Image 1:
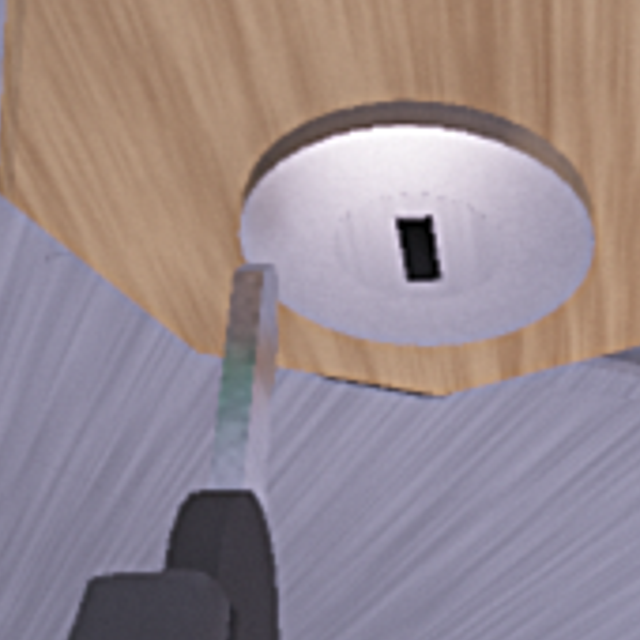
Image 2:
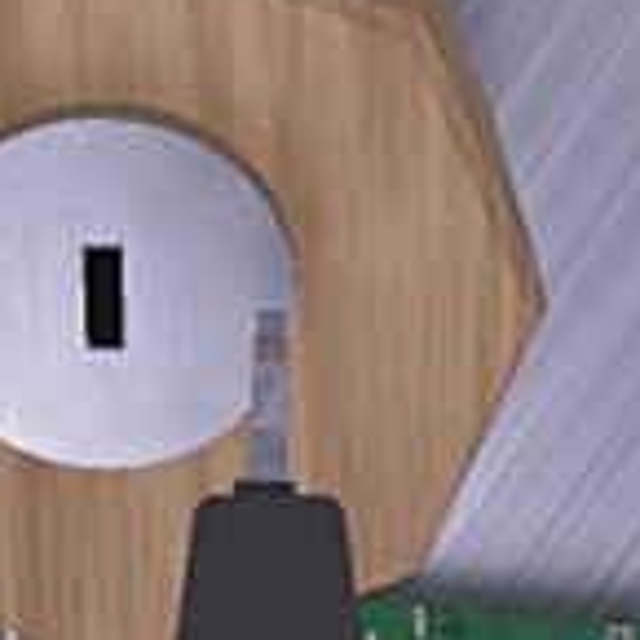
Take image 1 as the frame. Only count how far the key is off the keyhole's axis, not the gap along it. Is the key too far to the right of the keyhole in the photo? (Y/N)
N

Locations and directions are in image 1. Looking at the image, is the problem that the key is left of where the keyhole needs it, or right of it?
It's left of it.

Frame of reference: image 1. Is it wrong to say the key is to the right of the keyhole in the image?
Yes
